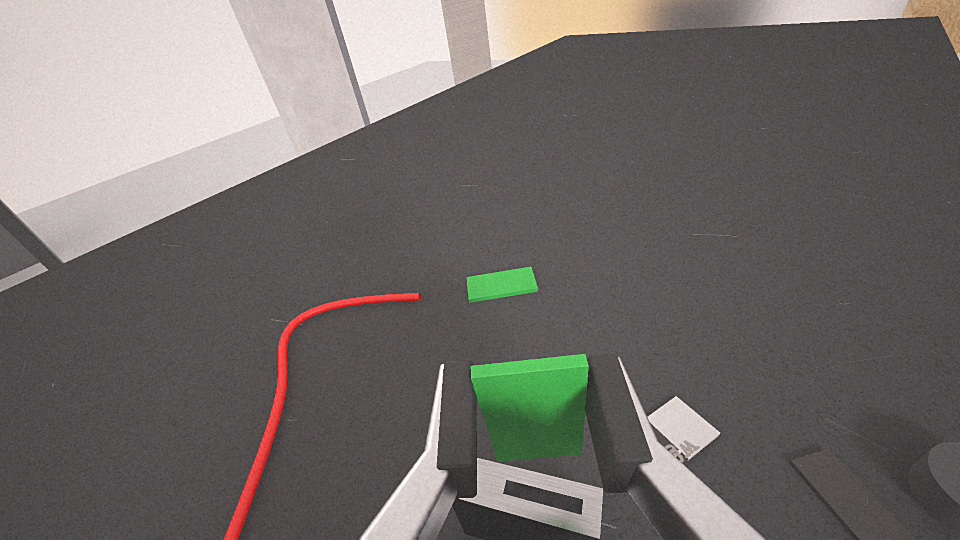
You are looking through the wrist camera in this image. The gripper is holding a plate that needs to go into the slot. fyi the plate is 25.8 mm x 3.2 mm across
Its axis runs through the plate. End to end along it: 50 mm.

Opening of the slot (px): (542, 496)
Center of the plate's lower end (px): (538, 453)
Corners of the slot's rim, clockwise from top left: (506, 479), (583, 499), (581, 514), (502, 493)
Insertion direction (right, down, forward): [0.14, 0.78, 0.61]
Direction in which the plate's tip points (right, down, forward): [0.15, 0.71, 0.69]
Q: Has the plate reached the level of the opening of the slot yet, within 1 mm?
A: No
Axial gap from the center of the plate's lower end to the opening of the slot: 29 mm
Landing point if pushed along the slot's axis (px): (542, 493)
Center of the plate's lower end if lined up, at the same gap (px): (538, 455)
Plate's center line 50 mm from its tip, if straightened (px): (527, 346)
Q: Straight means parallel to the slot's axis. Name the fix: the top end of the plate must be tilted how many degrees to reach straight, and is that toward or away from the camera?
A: 6 degrees away from the camera
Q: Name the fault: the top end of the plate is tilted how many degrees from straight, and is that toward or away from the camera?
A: 6 degrees toward the camera
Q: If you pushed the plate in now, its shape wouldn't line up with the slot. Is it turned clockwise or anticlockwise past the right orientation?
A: It's turned anticlockwise past it.
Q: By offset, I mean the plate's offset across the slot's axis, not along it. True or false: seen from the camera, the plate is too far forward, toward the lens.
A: False
